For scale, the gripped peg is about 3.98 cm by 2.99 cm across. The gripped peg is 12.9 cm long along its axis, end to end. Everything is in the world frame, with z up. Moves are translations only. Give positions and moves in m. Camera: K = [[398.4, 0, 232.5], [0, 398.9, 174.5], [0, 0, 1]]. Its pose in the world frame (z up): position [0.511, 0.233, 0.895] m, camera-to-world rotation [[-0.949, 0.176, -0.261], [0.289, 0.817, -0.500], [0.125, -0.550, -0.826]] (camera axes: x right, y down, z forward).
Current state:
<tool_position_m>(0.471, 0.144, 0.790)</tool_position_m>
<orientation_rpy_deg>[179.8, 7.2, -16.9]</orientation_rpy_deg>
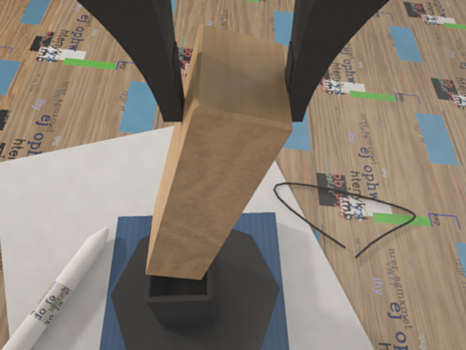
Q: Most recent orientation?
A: [179.8, 7.2, -16.9]
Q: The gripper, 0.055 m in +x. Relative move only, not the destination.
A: (0.055, 0.000, 0.000)
